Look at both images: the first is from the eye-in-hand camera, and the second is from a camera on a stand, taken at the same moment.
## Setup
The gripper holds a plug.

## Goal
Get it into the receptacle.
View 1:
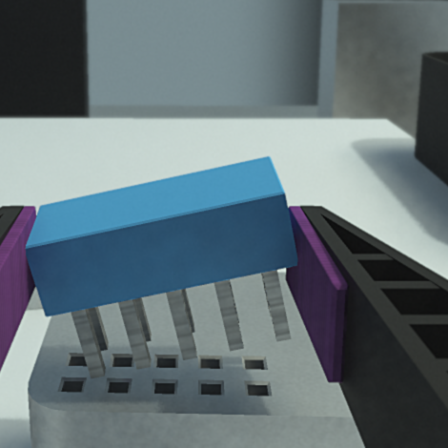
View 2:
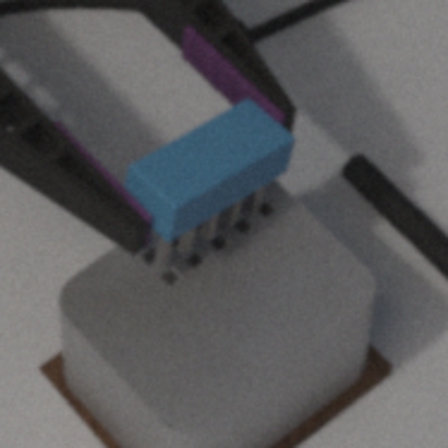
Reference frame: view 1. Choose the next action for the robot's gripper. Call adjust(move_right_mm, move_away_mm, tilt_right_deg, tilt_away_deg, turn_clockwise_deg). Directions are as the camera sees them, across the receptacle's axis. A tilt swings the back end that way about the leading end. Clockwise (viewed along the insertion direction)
adjust(-4.1, 0.3, 13, 2, 2)
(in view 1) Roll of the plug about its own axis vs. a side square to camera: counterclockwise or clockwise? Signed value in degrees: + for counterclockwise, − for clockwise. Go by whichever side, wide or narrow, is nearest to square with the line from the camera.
-5.7
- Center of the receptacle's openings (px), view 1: (165, 373)
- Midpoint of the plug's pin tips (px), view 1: (189, 342)
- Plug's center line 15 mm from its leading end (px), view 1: (170, 266)
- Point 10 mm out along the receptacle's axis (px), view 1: (165, 323)
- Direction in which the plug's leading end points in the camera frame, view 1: [0.22, 0.92, 0.32]
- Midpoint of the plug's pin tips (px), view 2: (195, 226)
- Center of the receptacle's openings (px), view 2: (208, 231)
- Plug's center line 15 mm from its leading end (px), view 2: (205, 185)
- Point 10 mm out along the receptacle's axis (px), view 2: (209, 210)
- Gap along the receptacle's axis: 6.5 mm
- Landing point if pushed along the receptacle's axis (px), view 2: (195, 239)
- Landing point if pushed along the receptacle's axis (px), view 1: (188, 374)
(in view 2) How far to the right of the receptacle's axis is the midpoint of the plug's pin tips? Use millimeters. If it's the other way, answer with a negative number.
-3.2
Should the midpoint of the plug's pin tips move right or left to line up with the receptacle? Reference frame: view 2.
Right
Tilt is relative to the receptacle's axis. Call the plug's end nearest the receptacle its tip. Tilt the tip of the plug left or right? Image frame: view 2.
Right
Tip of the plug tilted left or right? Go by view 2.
Left
